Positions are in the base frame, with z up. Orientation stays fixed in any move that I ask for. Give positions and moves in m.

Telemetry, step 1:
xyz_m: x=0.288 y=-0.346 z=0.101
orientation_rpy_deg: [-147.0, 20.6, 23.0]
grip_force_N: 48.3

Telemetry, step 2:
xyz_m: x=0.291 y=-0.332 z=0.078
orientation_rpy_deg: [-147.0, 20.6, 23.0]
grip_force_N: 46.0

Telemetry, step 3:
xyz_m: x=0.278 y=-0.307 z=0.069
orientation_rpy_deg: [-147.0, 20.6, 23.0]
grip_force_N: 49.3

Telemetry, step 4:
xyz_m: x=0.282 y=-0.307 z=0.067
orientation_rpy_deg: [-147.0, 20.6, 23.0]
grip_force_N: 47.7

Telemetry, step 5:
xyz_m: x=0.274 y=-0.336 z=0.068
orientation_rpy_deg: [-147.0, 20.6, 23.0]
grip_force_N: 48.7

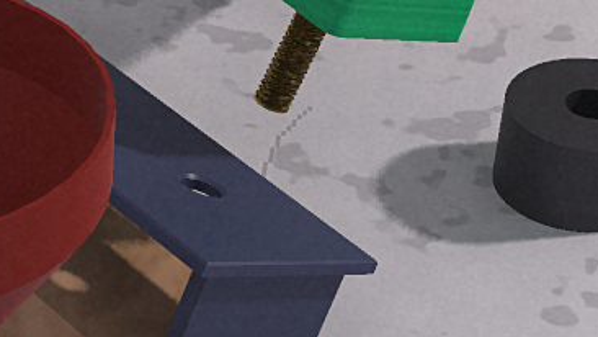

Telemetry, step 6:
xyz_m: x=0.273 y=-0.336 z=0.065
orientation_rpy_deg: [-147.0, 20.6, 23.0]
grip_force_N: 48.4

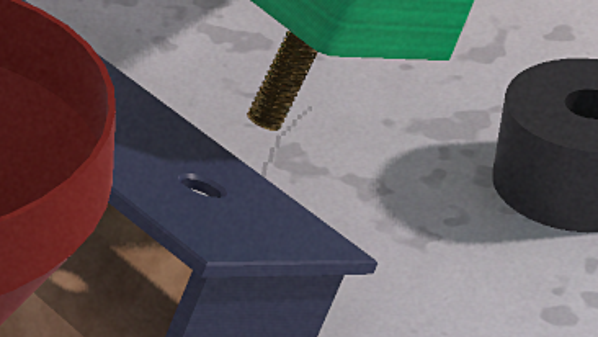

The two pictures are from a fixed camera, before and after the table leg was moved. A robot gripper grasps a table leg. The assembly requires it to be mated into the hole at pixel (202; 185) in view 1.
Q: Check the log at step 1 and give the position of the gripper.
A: x=0.288 y=-0.346 z=0.101

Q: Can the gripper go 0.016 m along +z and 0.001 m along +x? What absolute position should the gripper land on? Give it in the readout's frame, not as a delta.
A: x=0.274 y=-0.336 z=0.081
